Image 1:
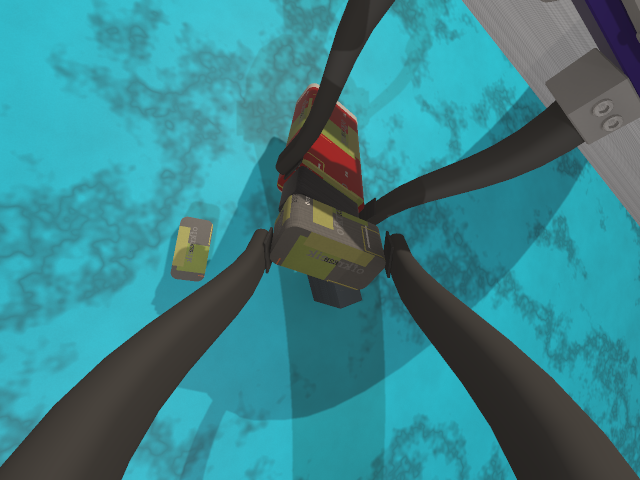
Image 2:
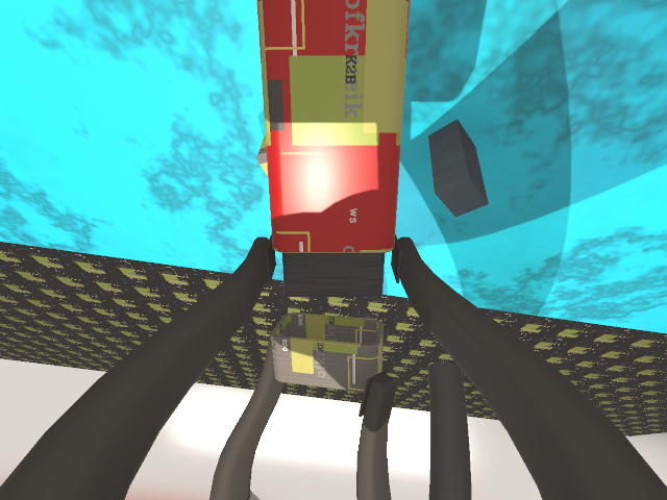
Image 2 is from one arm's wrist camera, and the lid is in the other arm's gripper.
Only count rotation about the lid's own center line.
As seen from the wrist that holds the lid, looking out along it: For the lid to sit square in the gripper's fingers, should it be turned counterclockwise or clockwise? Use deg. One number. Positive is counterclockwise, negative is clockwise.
27
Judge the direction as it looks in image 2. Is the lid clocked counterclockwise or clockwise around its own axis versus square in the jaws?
Counterclockwise
